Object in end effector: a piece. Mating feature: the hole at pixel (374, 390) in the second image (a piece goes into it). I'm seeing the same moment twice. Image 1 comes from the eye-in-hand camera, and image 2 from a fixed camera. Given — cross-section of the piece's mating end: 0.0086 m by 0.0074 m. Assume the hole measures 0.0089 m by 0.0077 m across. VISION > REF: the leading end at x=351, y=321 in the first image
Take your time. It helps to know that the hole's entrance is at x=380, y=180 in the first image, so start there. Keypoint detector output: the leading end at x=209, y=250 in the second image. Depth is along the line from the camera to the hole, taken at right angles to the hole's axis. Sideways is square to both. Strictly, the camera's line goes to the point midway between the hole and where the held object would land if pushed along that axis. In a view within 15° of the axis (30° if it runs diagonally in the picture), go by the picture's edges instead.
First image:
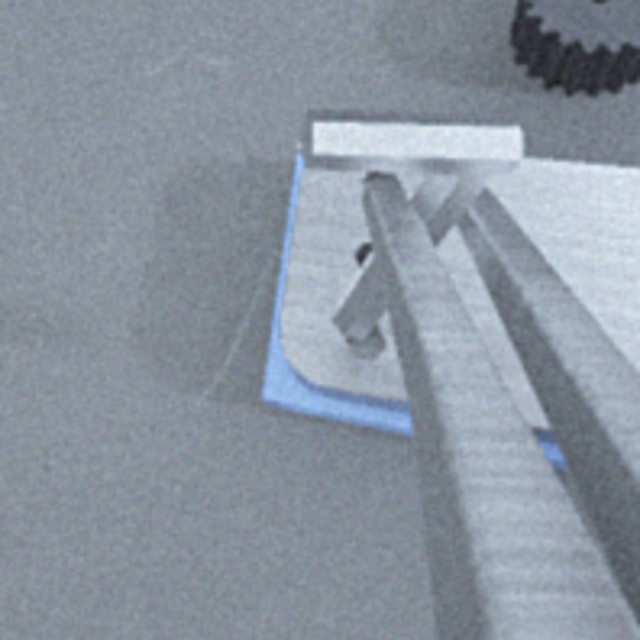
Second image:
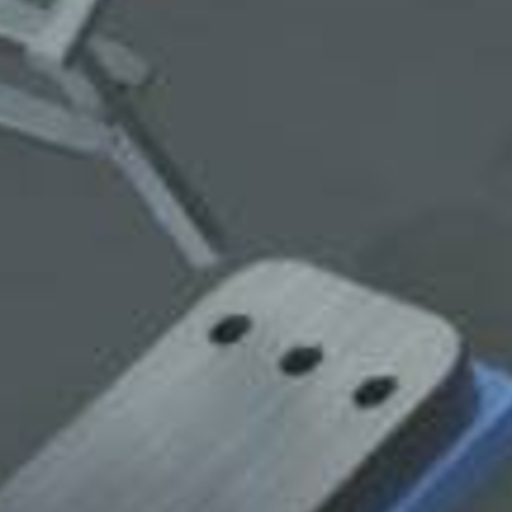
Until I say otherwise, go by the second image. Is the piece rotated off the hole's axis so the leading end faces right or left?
right
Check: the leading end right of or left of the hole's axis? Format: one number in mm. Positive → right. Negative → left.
-17.6
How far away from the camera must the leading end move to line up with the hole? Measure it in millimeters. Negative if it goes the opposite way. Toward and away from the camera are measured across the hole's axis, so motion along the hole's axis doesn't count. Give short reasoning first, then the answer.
The second image: leading end at x=209, y=250, hole at x=374, y=390
The first image: leading end at x=351, y=321, hole at x=380, y=180
Let g be the gap along the axis, d the offset away from the second image's camera, and s the offset to the right in the second image
s ≈ -17.6 mm
In the second image it looks 36.2 mm out along the axis: 0.77 g + 0.63 d + 0.01 s = 36.2
In the first image it looks -30.0 mm out along the axis: 0.42 g - 0.77 d + 0.48 s = -30.0
Solving: g = 16.8 mm, d = 37.2 mm
So: -37.2
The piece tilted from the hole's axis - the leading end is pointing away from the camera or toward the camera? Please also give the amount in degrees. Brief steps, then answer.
If it were straight, the piece would be seen about 54° from end-on
It's seen about 40° from end-on
Its top leans 54 - 40 = 14° toward the camera, so its leading end points away from the camera
So: away, 14°
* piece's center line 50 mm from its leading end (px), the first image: x=431, y=208
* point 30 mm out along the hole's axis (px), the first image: x=383, y=122
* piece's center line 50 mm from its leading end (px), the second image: x=103, y=103
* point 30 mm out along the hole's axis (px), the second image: x=325, y=267
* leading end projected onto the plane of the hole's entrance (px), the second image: x=237, y=316
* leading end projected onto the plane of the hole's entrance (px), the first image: x=351, y=342
